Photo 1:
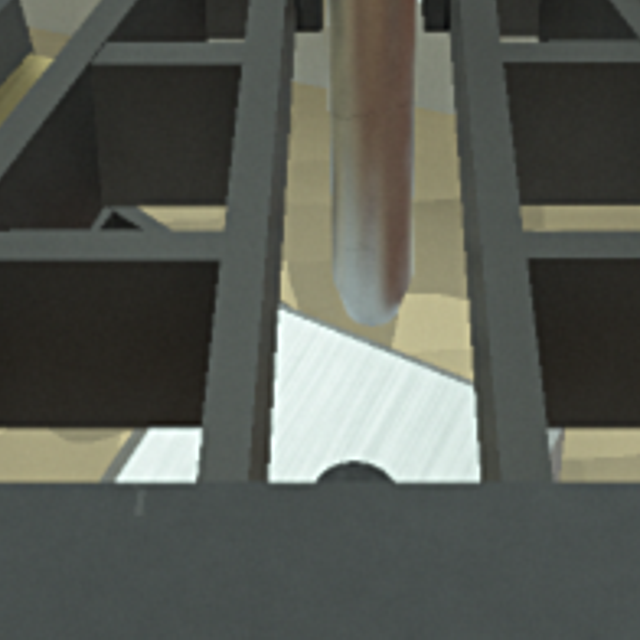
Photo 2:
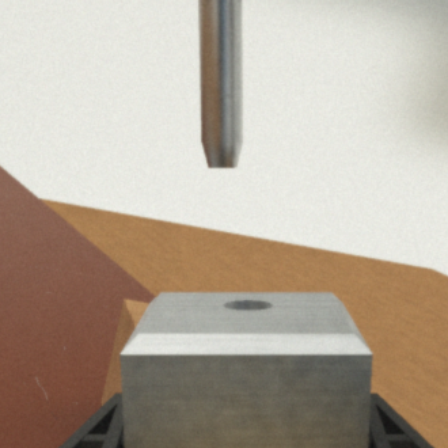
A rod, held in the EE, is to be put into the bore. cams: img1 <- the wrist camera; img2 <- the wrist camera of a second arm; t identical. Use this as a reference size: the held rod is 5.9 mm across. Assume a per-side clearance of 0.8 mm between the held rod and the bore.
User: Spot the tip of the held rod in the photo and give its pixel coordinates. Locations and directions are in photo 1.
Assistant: (372, 303)
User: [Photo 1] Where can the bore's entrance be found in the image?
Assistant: (354, 502)
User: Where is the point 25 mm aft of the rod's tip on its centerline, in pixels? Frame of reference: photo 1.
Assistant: (372, 54)
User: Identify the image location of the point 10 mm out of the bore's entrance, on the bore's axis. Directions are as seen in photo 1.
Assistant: (355, 423)
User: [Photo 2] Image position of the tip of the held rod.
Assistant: (222, 167)
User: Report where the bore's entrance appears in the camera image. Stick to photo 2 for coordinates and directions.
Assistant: (248, 305)
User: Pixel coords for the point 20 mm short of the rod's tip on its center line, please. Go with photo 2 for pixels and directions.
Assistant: (220, 11)
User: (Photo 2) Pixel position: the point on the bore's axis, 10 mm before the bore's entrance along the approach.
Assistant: (248, 236)
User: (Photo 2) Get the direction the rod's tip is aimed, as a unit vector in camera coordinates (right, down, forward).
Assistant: [0.01, 0.95, 0.30]
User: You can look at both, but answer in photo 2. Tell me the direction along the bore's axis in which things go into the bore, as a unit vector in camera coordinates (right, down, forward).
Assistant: [0.00, 0.96, 0.29]
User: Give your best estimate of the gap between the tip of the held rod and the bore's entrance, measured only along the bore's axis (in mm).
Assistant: 20 mm
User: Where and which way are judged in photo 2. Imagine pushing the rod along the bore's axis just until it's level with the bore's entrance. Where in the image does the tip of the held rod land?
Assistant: (223, 305)
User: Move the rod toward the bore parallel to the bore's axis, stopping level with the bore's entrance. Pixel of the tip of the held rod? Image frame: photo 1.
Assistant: (370, 463)
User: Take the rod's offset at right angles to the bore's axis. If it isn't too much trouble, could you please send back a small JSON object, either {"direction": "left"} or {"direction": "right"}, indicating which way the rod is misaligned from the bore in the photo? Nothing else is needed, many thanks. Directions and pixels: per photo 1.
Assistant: {"direction": "right"}
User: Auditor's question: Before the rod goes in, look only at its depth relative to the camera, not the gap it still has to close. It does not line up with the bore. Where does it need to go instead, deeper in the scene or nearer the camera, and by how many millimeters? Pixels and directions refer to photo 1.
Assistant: Nearer the camera, 3 mm
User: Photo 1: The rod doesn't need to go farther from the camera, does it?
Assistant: No, it doesn't.
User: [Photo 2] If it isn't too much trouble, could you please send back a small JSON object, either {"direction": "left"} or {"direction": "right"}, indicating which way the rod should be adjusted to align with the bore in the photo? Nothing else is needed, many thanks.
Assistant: {"direction": "right"}
